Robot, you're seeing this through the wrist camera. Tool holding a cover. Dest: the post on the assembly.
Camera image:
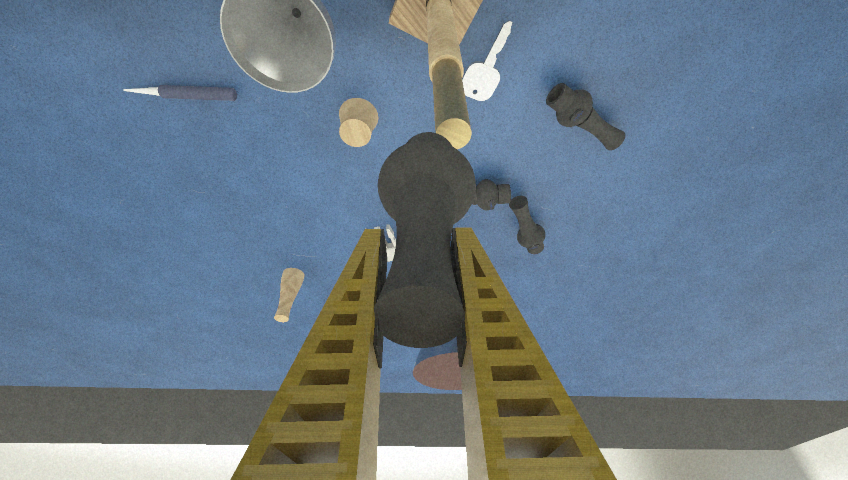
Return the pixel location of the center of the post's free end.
(453, 134)
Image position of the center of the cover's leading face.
(428, 157)
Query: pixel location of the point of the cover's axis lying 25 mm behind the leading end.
(426, 193)
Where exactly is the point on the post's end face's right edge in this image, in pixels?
(471, 133)
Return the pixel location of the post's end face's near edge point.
(452, 118)
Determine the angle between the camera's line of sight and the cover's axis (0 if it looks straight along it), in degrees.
25
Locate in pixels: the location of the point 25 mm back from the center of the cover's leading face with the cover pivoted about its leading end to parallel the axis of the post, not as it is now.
(429, 204)
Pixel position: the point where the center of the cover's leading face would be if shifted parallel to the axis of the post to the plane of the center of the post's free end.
(427, 139)
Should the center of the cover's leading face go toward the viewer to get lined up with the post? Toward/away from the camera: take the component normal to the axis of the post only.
Yes
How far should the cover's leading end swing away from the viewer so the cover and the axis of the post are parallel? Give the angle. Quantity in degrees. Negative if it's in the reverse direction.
-10
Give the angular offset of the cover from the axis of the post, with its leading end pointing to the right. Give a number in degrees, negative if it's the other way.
2
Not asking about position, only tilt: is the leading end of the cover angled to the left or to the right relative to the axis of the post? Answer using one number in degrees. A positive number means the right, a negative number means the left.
2
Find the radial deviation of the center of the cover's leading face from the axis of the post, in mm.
9.6
